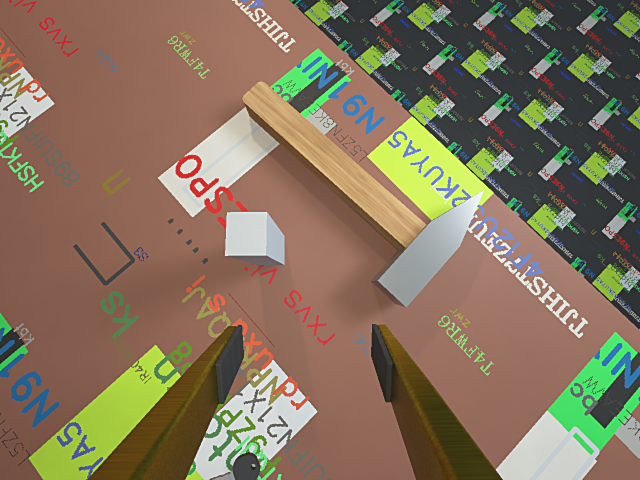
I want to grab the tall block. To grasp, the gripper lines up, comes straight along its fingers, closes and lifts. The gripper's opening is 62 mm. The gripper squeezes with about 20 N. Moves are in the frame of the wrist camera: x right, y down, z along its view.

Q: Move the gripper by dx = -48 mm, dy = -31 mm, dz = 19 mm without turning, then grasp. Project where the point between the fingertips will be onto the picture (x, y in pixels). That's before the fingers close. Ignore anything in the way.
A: (223, 272)

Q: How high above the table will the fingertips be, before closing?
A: 79 mm

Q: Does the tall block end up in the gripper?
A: No.
